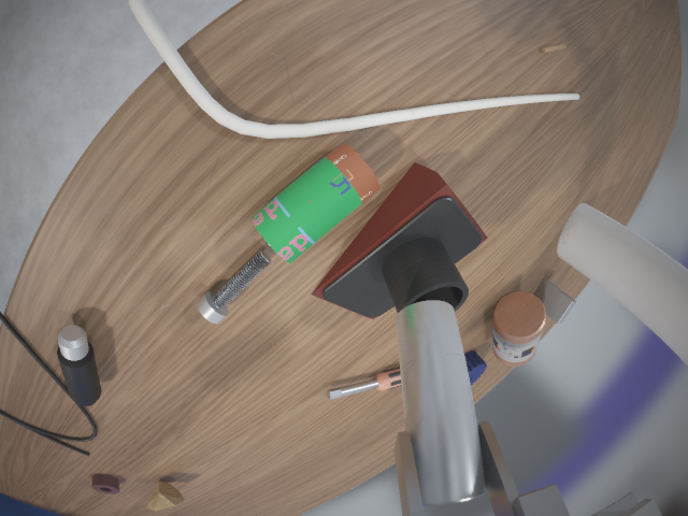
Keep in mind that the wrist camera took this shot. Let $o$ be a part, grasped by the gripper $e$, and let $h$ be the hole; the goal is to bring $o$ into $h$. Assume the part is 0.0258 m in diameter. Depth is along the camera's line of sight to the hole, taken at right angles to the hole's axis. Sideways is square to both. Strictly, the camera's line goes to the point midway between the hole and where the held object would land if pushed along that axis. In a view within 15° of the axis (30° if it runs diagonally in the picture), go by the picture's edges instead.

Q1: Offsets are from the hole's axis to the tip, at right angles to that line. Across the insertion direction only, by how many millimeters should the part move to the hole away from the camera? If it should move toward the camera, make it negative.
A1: +19 mm
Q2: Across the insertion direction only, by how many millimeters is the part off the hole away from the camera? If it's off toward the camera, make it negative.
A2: -19 mm
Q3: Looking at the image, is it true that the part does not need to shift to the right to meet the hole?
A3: No
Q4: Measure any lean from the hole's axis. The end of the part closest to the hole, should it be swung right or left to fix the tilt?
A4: It should be swung left.
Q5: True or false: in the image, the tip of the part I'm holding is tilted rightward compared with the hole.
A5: True
